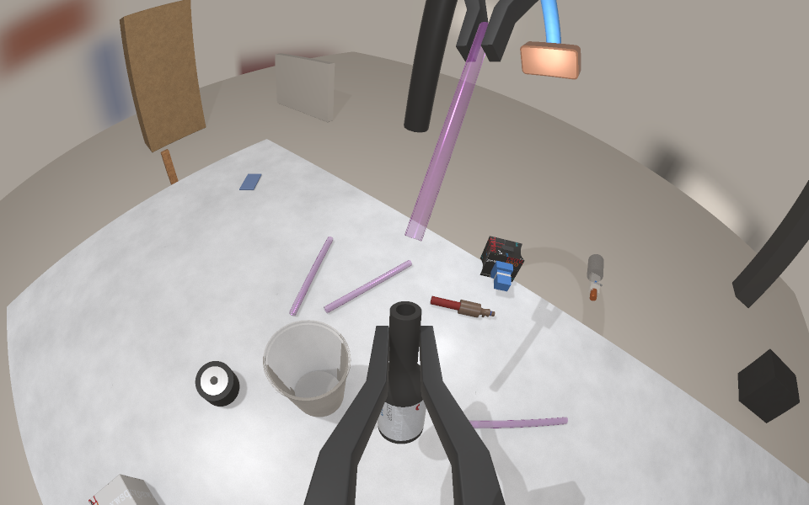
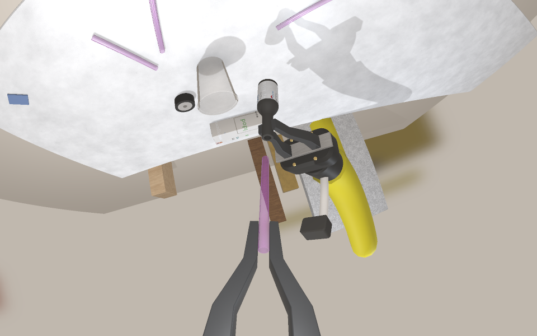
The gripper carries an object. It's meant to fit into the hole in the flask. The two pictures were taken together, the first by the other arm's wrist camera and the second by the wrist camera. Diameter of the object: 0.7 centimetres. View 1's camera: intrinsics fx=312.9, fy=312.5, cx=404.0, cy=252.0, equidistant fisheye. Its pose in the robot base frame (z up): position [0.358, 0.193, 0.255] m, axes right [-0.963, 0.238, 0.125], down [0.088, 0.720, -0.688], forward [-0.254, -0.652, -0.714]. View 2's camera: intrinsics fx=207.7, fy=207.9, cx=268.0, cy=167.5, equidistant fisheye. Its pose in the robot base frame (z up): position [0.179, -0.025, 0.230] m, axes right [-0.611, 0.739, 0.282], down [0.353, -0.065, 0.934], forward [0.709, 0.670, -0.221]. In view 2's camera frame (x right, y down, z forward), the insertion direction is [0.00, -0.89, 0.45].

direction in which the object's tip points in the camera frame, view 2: [0.00, -0.55, 0.84]
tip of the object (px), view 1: (413, 238)
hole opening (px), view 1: (405, 309)

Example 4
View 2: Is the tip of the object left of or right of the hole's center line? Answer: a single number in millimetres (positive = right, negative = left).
-2.0

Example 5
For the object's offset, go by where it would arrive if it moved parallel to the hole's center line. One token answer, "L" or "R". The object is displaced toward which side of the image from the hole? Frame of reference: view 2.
L
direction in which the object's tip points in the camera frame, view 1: [-0.33, 0.94, 0.01]

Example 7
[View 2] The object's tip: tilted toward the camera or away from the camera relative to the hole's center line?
away

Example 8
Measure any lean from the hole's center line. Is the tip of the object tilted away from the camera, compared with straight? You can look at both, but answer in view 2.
Yes
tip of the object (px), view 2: (265, 158)

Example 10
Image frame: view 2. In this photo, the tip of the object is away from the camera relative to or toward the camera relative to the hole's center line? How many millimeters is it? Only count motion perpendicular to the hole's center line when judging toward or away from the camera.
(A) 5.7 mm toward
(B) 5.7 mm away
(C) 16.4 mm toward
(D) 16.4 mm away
A
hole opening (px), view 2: (267, 137)
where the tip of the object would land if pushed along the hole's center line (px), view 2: (265, 134)
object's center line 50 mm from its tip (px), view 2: (264, 190)
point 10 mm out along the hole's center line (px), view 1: (406, 288)
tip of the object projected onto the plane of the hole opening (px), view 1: (410, 301)

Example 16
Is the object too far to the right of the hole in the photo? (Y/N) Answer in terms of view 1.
Y

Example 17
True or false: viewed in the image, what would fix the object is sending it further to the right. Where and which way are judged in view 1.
False

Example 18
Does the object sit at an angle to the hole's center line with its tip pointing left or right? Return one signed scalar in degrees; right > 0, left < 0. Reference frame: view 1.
-17

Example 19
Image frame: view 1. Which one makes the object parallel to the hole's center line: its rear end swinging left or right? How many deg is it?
left, 17°

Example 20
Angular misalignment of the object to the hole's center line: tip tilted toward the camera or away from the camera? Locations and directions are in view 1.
toward

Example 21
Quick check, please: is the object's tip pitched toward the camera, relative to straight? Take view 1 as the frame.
Yes
